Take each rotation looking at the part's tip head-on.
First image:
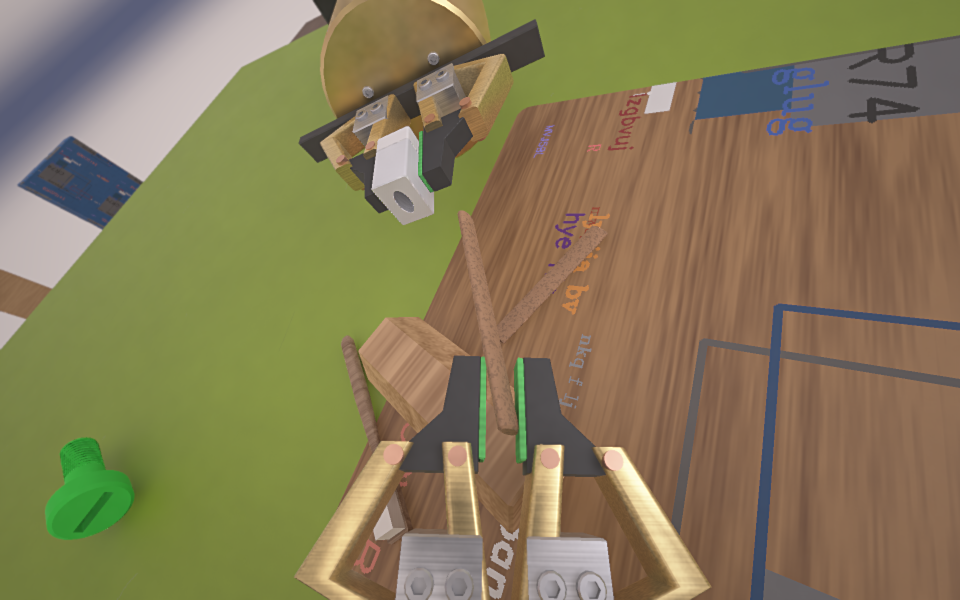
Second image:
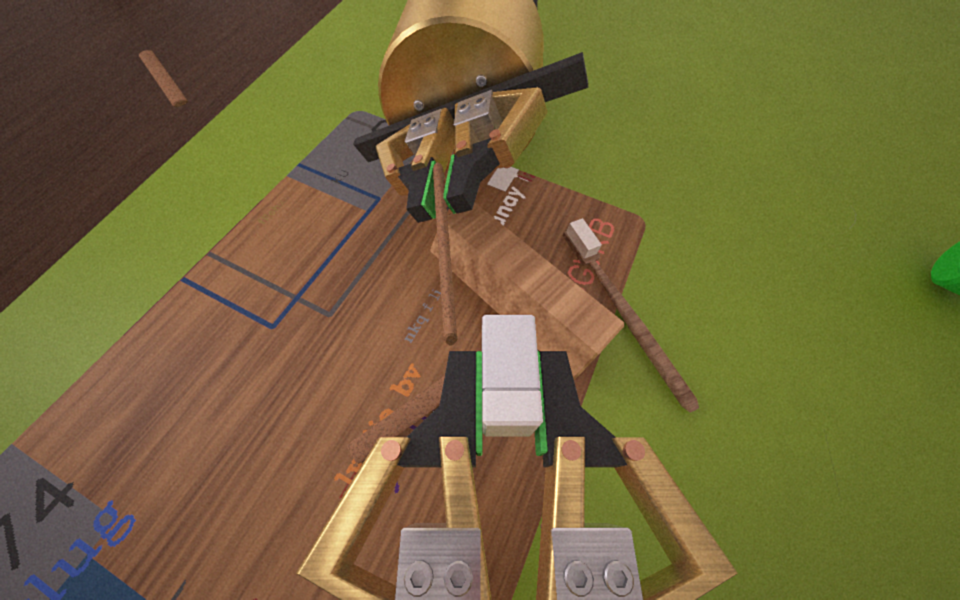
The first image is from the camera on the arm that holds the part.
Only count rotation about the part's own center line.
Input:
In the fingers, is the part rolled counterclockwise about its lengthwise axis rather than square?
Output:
No
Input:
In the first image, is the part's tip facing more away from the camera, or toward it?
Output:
Away
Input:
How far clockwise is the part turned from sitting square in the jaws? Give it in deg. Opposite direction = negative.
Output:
26.8
